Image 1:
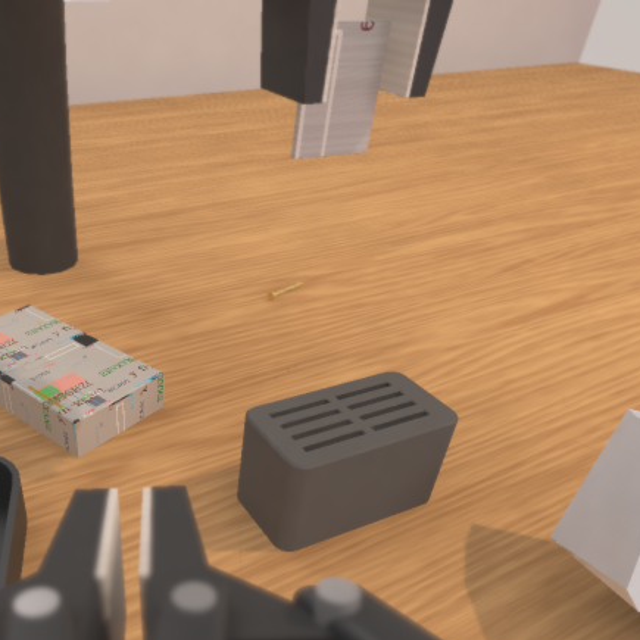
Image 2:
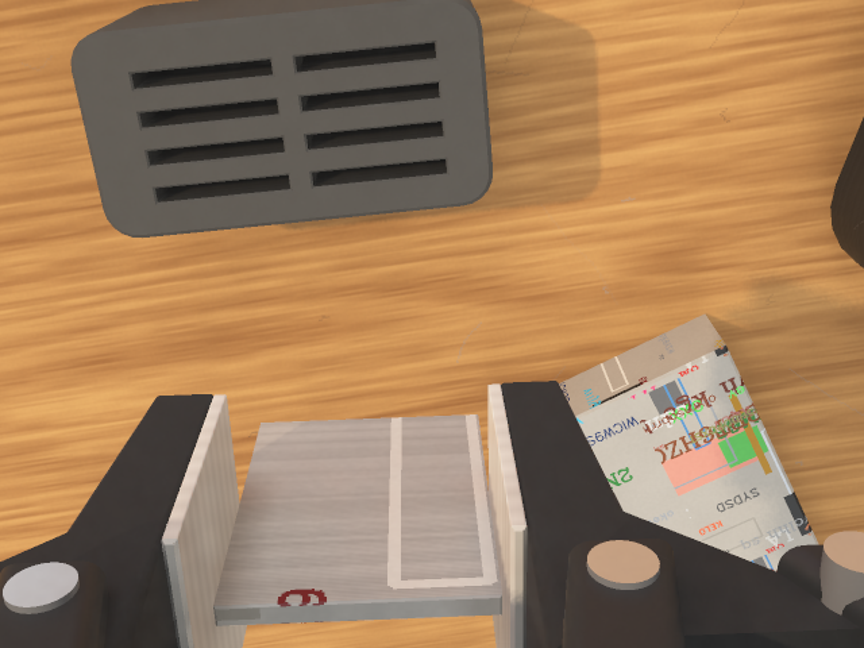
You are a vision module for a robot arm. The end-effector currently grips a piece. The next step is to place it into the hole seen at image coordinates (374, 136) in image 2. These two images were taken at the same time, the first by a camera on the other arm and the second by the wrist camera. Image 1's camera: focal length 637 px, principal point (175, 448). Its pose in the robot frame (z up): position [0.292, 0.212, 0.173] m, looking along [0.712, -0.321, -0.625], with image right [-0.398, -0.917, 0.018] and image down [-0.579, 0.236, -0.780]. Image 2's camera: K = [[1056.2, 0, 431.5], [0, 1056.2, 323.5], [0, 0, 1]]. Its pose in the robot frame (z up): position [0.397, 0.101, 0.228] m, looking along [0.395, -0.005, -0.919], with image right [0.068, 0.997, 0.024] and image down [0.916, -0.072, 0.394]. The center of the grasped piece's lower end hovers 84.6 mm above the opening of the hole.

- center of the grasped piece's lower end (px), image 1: (329, 155)
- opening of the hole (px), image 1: (310, 418)
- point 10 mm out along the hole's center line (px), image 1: (315, 394)
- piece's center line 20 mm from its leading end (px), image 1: (341, 75)
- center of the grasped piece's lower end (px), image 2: (370, 426)
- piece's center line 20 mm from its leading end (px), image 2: (363, 529)
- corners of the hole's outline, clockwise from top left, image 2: (306, 135), (442, 121), (443, 136), (308, 150)
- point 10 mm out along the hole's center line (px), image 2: (373, 149)
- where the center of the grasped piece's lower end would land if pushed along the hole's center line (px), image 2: (383, 204)
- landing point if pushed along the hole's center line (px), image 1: (290, 399)
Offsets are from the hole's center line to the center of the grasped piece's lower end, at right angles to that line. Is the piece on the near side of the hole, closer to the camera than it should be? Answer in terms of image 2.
No
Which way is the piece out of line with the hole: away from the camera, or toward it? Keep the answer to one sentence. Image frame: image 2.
It is out of line away from the camera.
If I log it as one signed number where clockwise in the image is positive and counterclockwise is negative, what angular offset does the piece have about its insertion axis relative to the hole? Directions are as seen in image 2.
4°
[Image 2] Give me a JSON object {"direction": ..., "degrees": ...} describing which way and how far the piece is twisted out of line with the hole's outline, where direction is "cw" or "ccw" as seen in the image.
{"direction": "cw", "degrees": 4}
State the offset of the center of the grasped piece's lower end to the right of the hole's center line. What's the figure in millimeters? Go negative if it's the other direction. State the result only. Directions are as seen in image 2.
2.6
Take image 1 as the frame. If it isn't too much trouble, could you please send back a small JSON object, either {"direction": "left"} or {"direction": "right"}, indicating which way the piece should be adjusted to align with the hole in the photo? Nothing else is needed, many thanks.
{"direction": "right"}
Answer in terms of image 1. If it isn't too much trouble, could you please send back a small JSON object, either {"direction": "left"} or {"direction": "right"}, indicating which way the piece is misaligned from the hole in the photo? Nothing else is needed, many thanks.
{"direction": "left"}
